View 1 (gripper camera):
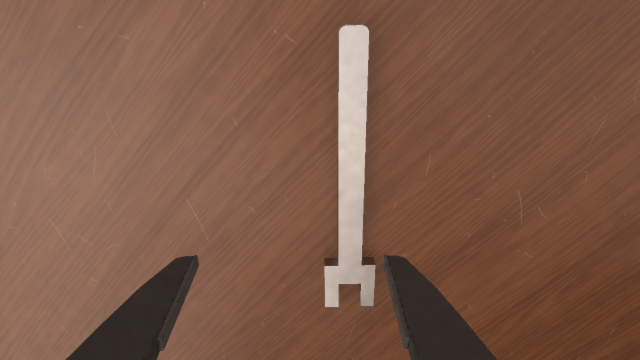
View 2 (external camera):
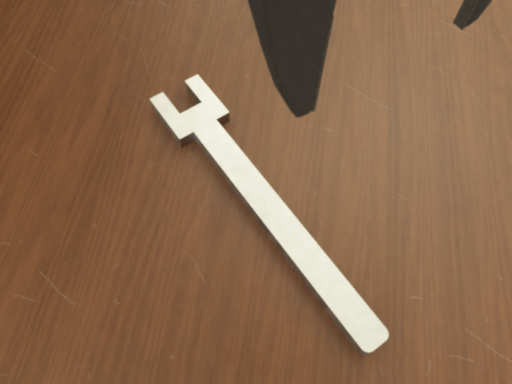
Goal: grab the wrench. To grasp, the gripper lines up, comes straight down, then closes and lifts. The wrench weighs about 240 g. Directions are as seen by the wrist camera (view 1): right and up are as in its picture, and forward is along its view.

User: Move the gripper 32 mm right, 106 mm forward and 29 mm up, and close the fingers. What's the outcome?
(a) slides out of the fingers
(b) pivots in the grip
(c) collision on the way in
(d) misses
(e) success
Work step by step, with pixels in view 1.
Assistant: Open fingertips: (303, 177) and (407, 177)
Their height above the table: 6 mm
Way in: clear.
The fingers overlap it by 3 mm from their tips.
Width at the pads: 15 mm
Once gripped, the pads press on it head-on.
Weight: about 240 g
Center of mass: (350, 198), 15 mm horizontally from the middle of where it's gripped
The pads can hold that.
Answer: e

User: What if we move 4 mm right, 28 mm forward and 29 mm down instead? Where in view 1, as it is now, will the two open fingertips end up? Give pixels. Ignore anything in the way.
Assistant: (229, 316) and (382, 315)

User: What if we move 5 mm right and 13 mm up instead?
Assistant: (213, 223) and (397, 223)

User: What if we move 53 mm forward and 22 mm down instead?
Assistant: (232, 283) and (365, 282)

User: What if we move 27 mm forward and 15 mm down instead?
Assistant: (218, 282) and (372, 282)
